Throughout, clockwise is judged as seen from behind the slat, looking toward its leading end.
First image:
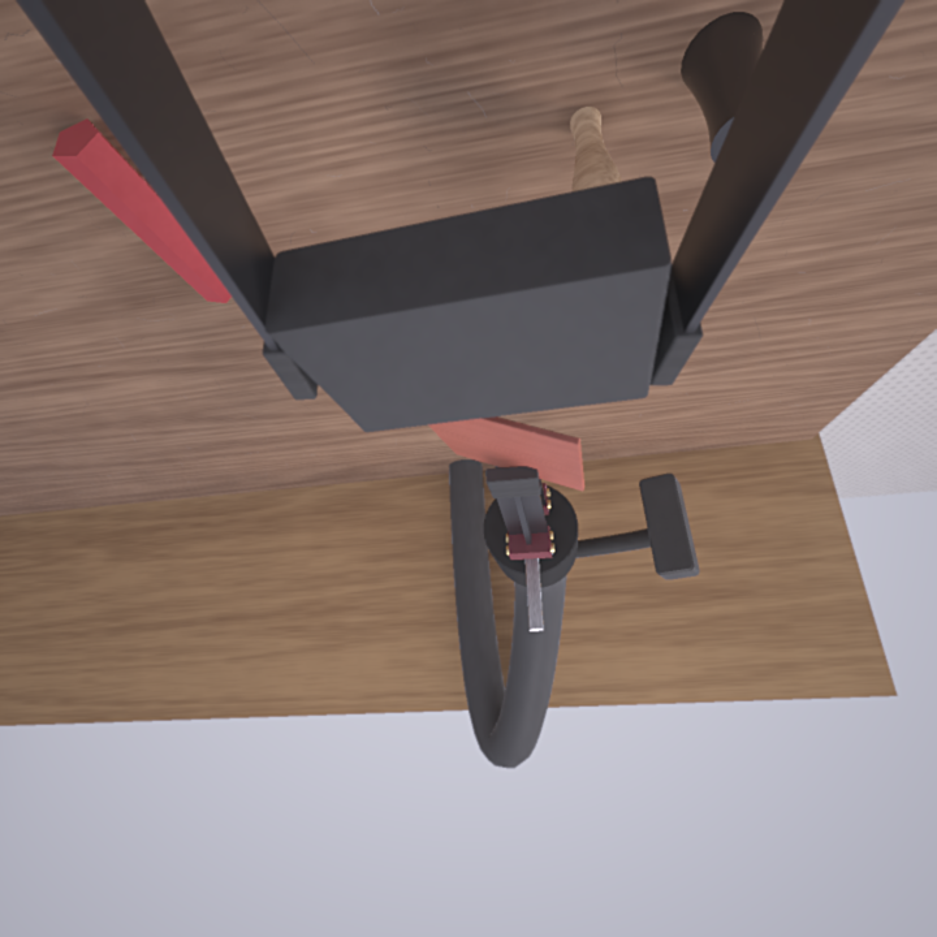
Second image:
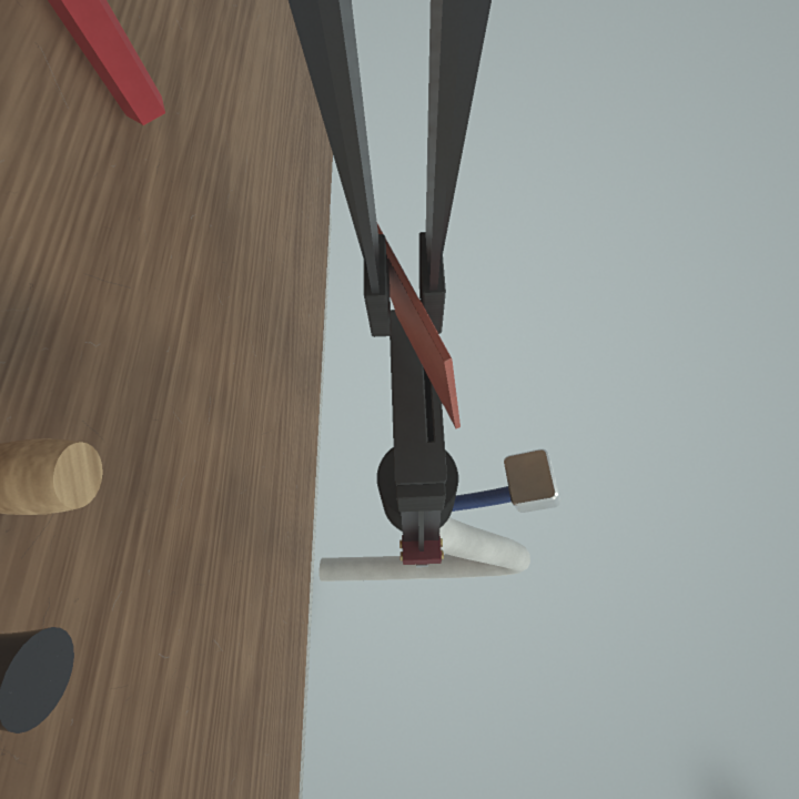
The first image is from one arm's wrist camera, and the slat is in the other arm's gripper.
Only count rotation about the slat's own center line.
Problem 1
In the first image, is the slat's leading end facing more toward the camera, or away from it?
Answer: Toward
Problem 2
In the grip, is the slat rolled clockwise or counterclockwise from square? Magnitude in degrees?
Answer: 22.4° counterclockwise
